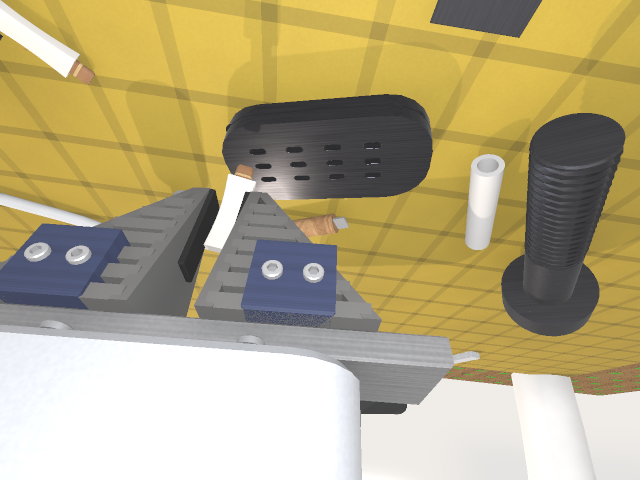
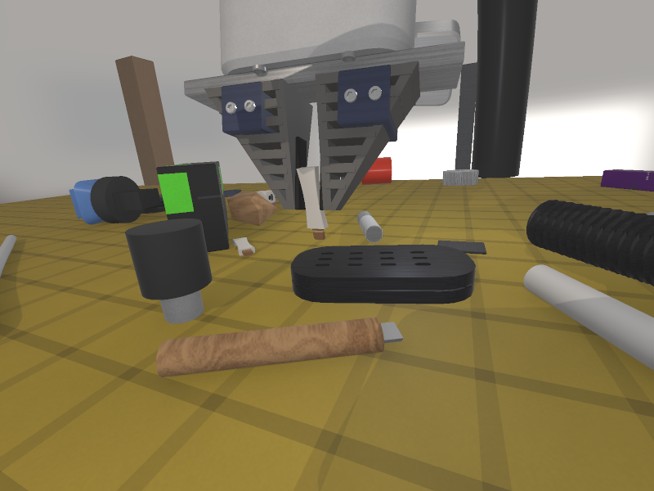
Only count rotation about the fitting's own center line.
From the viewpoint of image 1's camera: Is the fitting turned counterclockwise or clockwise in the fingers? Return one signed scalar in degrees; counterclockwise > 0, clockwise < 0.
-15
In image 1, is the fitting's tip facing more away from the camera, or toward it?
Away
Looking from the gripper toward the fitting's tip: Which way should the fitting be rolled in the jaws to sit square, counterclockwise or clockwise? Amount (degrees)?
15 degrees counterclockwise
